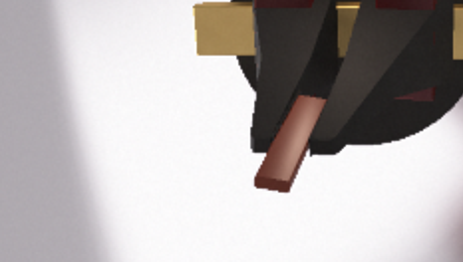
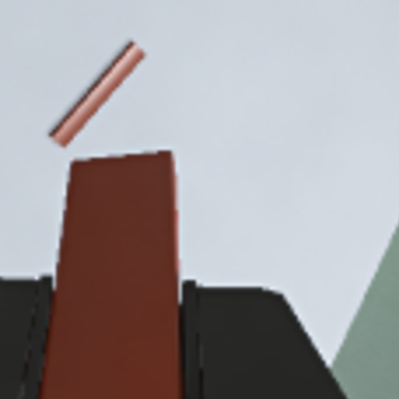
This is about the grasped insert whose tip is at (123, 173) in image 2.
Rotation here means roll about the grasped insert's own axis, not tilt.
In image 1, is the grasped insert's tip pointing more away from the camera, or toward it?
Toward

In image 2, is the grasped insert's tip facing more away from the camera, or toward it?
Away

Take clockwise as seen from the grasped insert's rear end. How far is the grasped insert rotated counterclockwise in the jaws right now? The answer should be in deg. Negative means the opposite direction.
+9
